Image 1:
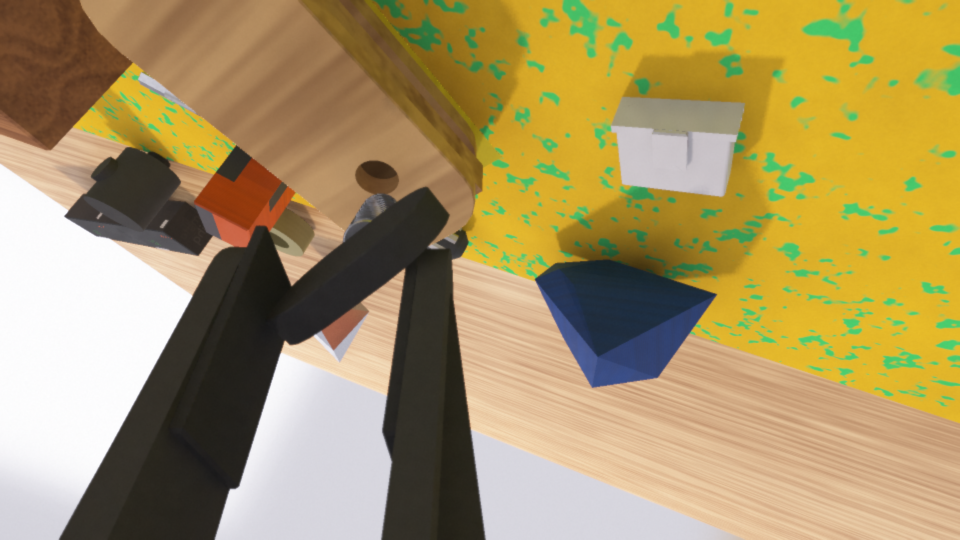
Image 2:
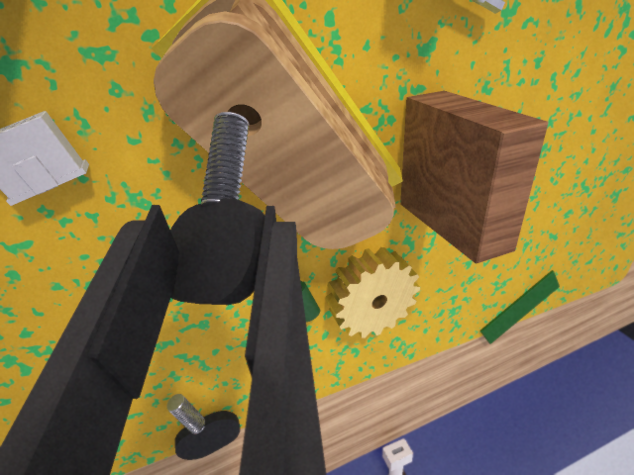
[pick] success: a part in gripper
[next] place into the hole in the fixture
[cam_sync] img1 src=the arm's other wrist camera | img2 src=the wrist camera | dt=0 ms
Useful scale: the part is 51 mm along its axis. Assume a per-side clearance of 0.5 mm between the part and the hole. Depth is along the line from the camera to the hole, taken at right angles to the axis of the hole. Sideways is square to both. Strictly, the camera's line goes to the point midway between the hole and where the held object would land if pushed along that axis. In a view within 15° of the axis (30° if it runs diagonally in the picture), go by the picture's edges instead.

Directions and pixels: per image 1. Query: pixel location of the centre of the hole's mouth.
(377, 178)
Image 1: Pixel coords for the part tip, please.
(381, 212)
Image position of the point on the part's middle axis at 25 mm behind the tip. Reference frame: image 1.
(367, 241)
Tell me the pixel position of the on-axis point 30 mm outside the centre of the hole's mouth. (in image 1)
(357, 266)
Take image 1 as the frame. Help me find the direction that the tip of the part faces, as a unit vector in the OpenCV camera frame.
[-0.06, -0.35, 0.94]
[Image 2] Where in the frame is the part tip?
(232, 120)
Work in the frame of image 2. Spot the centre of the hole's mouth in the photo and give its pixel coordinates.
(243, 120)
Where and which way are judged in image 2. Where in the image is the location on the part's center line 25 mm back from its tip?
(219, 204)
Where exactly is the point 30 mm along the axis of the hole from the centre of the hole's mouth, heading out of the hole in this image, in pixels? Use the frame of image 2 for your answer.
(227, 184)
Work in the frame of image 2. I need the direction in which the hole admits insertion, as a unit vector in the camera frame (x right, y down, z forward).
[0.01, -0.74, 0.67]
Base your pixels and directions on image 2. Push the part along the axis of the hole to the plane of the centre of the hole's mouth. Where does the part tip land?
(236, 106)
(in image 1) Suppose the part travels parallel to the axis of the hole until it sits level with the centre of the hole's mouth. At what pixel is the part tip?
(385, 192)
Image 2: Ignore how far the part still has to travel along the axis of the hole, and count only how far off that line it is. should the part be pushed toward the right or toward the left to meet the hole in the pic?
toward the right
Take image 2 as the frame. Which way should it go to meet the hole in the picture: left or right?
Right
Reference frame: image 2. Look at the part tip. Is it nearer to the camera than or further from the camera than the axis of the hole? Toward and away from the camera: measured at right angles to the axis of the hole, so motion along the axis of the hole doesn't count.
nearer
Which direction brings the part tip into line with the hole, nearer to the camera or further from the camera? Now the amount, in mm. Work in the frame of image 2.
3.7 mm further
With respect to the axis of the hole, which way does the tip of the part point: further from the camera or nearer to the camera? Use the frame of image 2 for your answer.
nearer
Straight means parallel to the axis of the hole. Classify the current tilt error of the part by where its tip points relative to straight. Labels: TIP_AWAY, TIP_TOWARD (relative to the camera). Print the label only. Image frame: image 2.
TIP_TOWARD
